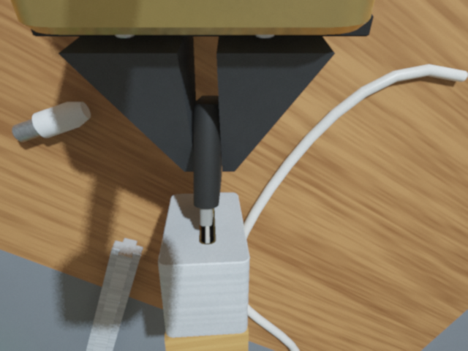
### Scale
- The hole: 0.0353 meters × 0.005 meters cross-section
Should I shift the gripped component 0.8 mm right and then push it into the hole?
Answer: Not yet. That move goes the wrong way. Swing the gripped component's rear end 2° left and 6° towards the camera, pivoting on its leading end. Roll it 4° counterclockwise, as seen from its rear end. Move the gripped component 0.8 mm left. Then slide it straight in.
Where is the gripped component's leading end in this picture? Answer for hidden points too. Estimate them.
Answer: (208, 207)
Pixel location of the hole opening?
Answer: (207, 218)
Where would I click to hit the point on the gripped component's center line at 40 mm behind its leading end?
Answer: (209, 110)
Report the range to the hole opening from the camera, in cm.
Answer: 13.9 cm
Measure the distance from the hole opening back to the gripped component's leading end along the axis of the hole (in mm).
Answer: 5.0 mm
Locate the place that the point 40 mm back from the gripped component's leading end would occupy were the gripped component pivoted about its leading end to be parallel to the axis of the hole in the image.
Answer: (206, 112)
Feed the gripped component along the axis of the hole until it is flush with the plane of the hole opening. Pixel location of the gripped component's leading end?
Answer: (209, 217)
